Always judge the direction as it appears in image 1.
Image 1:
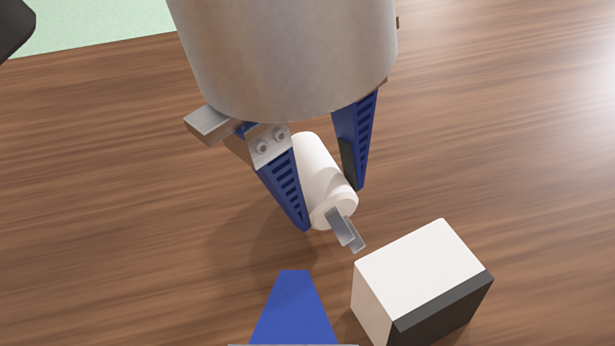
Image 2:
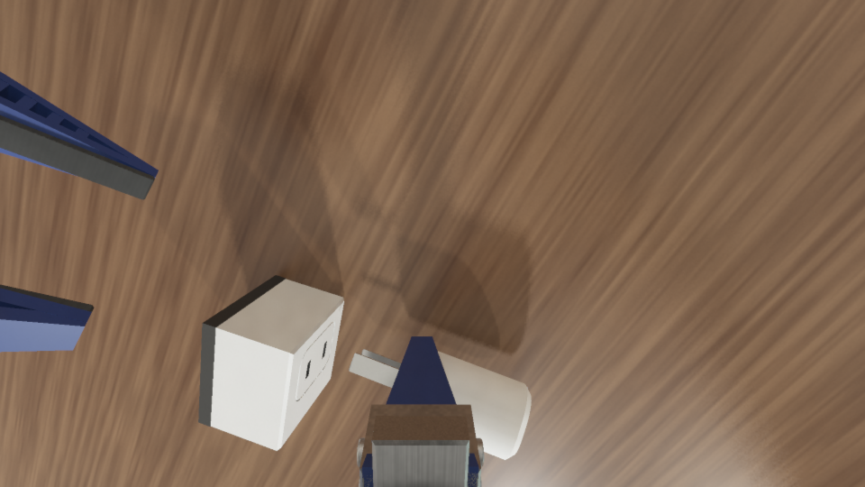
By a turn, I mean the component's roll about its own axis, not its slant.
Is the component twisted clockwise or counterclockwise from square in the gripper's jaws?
counterclockwise

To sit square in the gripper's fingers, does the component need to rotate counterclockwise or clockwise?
clockwise
